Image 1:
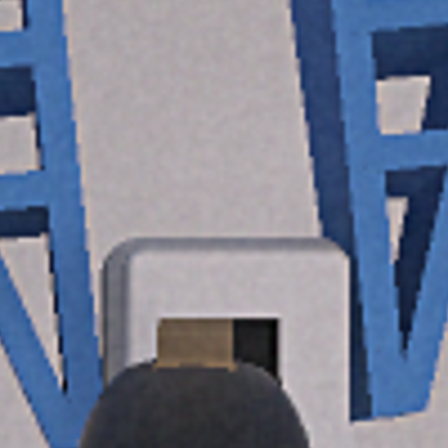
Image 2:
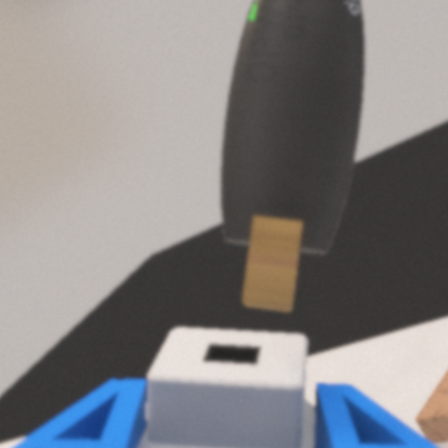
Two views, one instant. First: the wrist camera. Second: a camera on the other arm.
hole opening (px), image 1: (239,360)
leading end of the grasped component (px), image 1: (194,351)
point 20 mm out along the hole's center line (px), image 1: (266,360)
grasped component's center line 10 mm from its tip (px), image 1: (194,398)
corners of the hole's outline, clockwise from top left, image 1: (201,322), (277,321), (278,398), (201,398)
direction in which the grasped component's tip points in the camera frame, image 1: [0.02, -0.35, 0.94]
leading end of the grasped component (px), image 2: (267,307)
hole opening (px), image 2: (232,353)
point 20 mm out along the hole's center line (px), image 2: (236,196)
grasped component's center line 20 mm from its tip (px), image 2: (288,148)
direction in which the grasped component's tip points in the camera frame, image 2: [-0.13, 0.99, -0.06]
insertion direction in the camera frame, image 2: [-0.02, 0.96, 0.29]
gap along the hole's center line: 6.6 mm
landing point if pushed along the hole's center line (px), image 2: (265,357)
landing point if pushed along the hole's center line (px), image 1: (188,351)
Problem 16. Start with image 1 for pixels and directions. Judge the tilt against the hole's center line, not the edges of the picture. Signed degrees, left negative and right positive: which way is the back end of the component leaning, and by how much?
-4°
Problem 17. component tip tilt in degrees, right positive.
4
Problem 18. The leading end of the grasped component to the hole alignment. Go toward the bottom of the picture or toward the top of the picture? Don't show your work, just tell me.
down
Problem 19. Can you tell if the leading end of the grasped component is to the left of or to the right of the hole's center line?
left
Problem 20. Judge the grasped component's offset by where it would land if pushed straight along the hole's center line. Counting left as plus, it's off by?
4.2 mm
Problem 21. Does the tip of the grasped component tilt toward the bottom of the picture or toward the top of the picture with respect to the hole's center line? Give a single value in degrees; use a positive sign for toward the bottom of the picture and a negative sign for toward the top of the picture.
-21
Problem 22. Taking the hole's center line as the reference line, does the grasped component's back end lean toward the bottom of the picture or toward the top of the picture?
down
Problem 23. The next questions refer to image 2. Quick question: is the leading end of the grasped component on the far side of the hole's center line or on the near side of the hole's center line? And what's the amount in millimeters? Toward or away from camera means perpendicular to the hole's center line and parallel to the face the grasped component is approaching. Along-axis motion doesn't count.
1.1 mm to the near side
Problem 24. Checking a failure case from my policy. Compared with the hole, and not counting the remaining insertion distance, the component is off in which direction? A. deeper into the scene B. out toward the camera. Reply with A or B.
B
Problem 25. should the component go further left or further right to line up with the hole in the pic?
further left
